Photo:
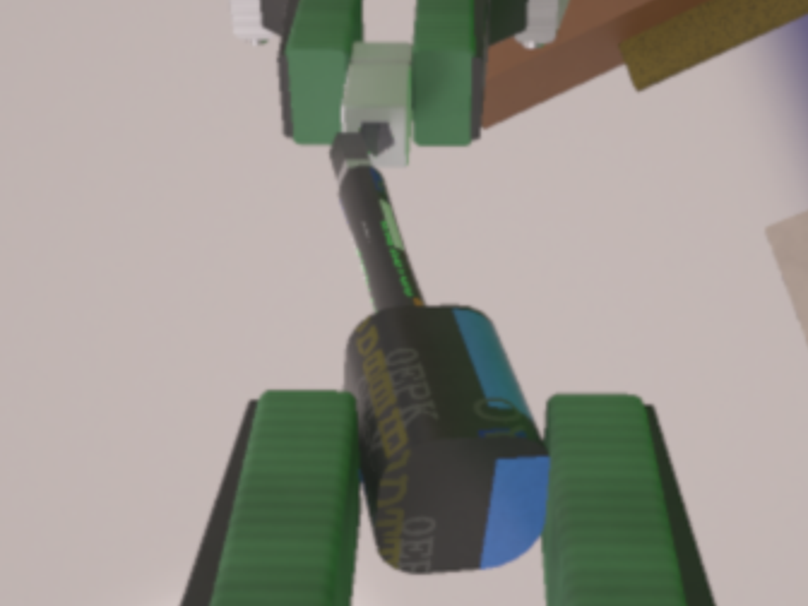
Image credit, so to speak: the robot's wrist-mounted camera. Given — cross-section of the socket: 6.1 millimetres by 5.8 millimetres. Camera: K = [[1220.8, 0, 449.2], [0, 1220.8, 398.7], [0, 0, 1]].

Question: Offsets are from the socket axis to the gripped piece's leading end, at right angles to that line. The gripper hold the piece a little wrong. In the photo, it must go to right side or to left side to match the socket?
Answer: Right side
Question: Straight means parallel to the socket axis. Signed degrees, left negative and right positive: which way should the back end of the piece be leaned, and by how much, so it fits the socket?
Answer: -12°
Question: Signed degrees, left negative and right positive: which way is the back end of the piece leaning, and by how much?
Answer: +12°
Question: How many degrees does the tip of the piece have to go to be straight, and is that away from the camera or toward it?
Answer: 3°, toward the camera
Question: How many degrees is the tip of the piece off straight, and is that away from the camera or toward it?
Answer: 3°, away from the camera
